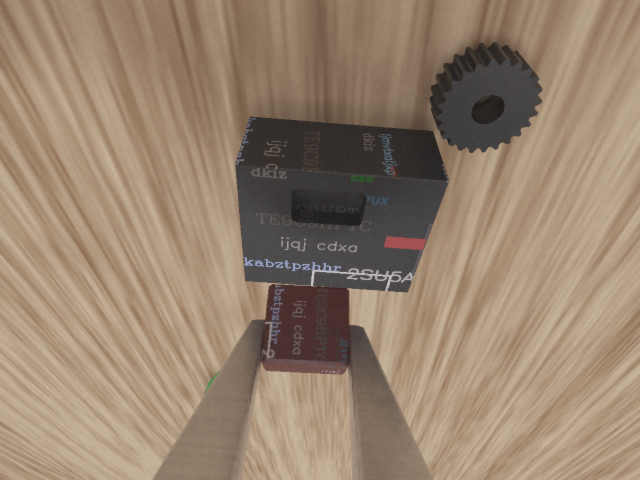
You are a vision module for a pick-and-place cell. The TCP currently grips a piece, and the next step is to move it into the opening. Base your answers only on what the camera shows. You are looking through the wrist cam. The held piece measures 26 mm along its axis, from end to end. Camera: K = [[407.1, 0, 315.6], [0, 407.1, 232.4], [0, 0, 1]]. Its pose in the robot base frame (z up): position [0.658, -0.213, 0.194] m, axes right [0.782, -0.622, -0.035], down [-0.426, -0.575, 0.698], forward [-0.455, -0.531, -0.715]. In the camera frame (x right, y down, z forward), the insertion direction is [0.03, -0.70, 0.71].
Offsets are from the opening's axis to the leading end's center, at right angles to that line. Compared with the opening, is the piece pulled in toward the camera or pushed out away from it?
Pushed out

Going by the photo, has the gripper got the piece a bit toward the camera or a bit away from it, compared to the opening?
A bit away from the camera, 7 mm.

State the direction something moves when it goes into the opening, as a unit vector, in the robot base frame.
[0.00, 0.00, -1.00]

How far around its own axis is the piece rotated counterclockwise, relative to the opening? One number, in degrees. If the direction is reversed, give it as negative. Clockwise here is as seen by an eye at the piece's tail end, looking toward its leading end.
1

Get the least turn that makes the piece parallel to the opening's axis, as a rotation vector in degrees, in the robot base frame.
[-12, 10, 0]

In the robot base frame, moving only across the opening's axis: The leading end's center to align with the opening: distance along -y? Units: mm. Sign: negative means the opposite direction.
-2

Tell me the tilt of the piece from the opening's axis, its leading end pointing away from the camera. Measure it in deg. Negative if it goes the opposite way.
-15

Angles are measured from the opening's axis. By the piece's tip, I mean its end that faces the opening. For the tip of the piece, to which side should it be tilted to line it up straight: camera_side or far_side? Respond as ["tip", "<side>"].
["tip", "far_side"]

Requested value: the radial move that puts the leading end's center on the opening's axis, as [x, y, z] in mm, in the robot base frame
[9.2, 1.8, 0.0]
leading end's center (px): [308, 293]
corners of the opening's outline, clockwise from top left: [291, 188], [367, 193], [360, 226], [290, 221]
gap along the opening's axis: 39 mm
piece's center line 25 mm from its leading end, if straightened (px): [304, 358]
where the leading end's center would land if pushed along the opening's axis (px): [313, 220]
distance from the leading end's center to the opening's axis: 9 mm
